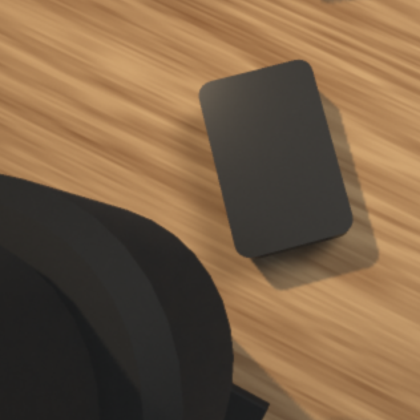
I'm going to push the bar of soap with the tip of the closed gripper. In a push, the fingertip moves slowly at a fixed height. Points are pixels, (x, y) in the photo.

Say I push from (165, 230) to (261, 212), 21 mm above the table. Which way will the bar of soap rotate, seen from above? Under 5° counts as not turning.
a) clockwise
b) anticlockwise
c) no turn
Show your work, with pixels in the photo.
In the photo, it goes mostly right.
The center of mass is at (276, 161).
The push's line passes below the center of mass.
Pushing right, below the center of mass, turns it counterclockwise.
Answer: b
